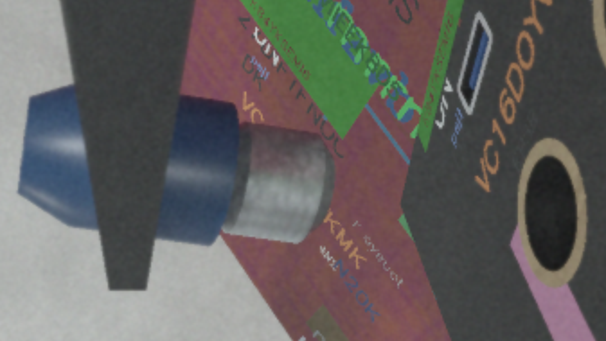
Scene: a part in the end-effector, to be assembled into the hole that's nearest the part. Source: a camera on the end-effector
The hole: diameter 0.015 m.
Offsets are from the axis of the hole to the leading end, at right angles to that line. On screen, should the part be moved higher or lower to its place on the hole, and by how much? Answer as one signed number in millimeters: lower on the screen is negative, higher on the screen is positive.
-6.1 mm
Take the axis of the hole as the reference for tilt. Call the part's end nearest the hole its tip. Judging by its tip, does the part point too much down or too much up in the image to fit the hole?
down
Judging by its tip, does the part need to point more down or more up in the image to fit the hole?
up
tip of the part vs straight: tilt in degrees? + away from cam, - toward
+7°
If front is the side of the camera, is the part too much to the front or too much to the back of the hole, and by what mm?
Too much to the back, 4.5 mm.
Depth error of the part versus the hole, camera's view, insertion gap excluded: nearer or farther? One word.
farther
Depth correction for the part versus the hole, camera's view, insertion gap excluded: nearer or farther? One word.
nearer
